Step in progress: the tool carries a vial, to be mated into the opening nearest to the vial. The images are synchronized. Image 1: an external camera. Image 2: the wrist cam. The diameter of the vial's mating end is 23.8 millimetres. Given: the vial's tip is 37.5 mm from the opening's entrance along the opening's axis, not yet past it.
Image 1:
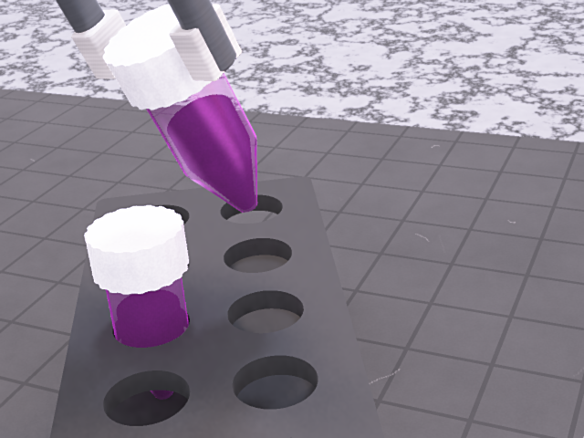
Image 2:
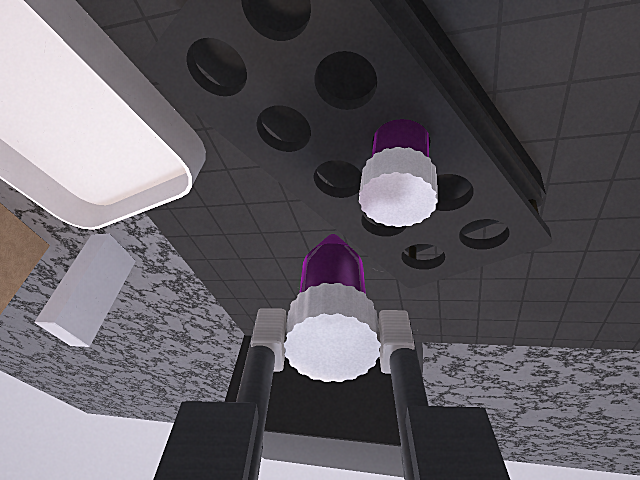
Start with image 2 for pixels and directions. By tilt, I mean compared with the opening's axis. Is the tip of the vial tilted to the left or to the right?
The tip is tilted to the left.
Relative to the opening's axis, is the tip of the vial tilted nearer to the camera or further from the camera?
Further
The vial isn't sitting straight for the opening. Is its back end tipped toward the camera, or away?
Toward
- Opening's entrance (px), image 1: [265, 311]
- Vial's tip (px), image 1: [248, 206]
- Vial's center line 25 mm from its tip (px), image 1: [214, 143]
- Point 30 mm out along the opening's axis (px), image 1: [256, 229]
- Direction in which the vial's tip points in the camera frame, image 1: [0.37, 0.71, 0.59]
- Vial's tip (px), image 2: [333, 239]
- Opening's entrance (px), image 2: [338, 179]
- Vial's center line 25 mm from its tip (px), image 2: [332, 274]
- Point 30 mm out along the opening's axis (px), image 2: [329, 225]
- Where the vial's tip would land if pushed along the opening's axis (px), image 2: [343, 180]
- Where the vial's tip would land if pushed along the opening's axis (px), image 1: [259, 308]
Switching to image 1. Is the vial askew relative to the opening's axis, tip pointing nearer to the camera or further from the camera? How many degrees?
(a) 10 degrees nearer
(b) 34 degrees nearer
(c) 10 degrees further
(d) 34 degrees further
c
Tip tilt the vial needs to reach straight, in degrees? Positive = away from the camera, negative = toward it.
-10°
